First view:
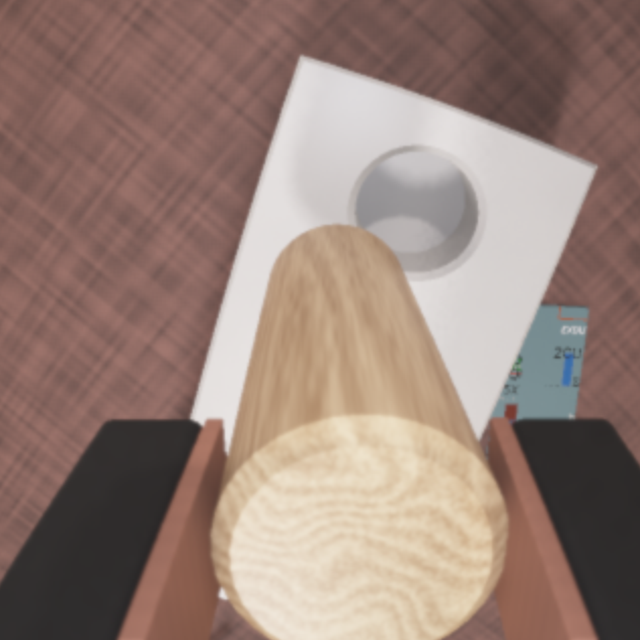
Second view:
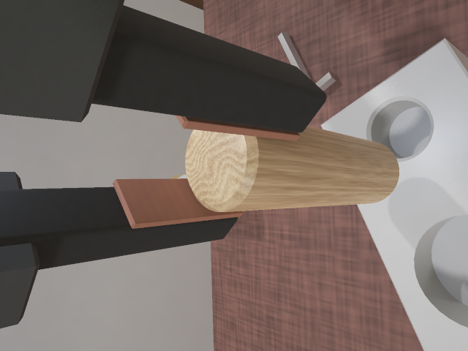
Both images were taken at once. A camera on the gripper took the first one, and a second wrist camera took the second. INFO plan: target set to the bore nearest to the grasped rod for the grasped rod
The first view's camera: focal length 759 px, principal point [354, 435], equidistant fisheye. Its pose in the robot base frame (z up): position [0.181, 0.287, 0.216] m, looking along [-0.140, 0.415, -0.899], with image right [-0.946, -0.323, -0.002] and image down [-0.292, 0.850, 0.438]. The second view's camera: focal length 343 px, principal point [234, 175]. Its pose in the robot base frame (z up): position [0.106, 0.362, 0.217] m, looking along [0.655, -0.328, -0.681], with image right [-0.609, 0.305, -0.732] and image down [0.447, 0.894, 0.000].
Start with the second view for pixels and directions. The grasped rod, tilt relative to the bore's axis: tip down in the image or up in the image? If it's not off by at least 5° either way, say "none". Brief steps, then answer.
Tip at [368, 172]
50 mm back along its center line: [309, 167]
If it were straight, that would be at [305, 171]
The difference has a component of 5.3 px up in the image
At about 2.75 px/mm, that's 5.3 / 2.75 = 1.9 mm
Its back end leans asin(1.9 / 50) = 2° that way, so its tip points down in the image
So: none
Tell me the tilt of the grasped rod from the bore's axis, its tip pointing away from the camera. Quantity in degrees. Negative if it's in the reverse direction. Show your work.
If it were straight, the grasped rod would be seen about 26° from end-on
It's seen about 24° from end-on
Its back end leans 26 - 24 = 2° closer to the camera, so its tip points farther from the camera
So: 2
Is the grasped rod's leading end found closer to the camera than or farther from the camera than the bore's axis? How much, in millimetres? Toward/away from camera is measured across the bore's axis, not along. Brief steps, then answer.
Tip at [368, 172], bore at [397, 129]
Gap along the axis ≈ 22.6 mm
Pushed straight in, it lands at [389, 172]
Its miss has a component of 0.8 px farther from the camera
Scale that way ≈ 2.01 px/mm
Offset = 0.8 / 2.01 = 0.4 mm
So: Farther, 0.4 mm
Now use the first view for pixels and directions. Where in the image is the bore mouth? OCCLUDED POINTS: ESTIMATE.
[417, 214]
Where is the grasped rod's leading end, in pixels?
[336, 289]
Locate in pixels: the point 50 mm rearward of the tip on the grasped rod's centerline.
[344, 378]
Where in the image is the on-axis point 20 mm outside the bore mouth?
[425, 229]
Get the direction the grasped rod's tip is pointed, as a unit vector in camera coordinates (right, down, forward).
[-0.05, -0.44, 0.90]
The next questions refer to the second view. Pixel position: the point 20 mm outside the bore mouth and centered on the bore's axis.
[379, 125]
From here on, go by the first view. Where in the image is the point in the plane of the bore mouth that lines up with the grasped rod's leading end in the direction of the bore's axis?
[338, 265]
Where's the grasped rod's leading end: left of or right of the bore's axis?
Left
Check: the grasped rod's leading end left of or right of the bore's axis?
Left
